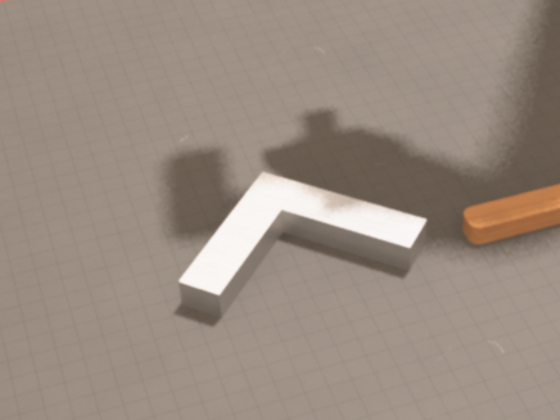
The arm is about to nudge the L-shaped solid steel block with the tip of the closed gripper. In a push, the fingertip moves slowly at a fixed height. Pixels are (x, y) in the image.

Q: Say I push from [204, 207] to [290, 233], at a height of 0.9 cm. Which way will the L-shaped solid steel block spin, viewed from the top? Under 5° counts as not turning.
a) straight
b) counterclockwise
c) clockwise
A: a
